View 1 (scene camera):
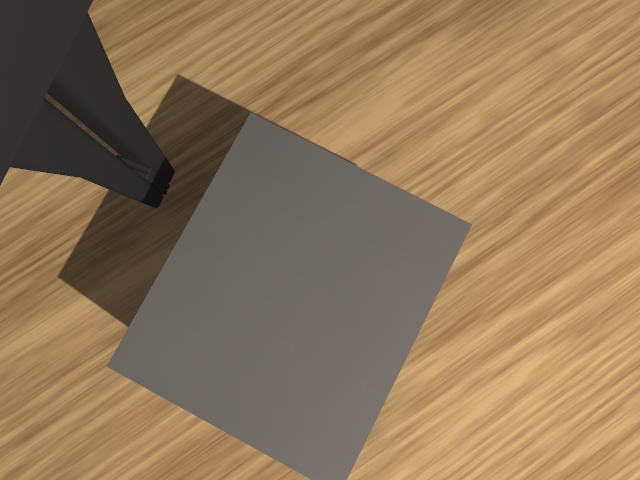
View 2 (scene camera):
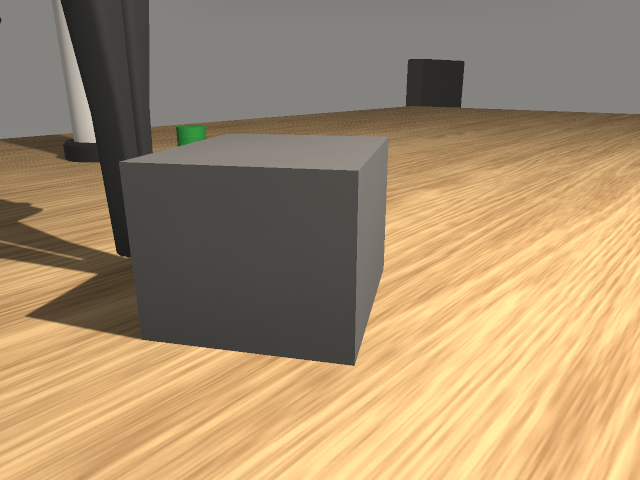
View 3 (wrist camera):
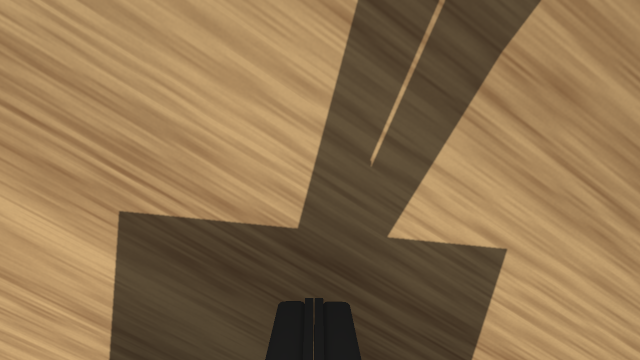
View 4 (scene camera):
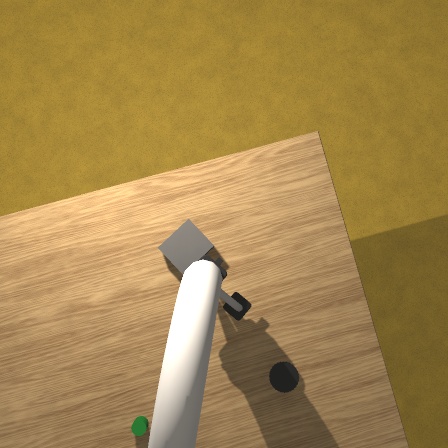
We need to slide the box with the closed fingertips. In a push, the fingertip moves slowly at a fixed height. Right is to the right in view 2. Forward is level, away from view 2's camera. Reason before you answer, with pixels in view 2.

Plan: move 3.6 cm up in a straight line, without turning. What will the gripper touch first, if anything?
Path of the gripper's tip: (139, 251) to (129, 174)
Height above the table: 1.0 cm to 4.6 cm
Nothing is in the way.
Answer: Nothing
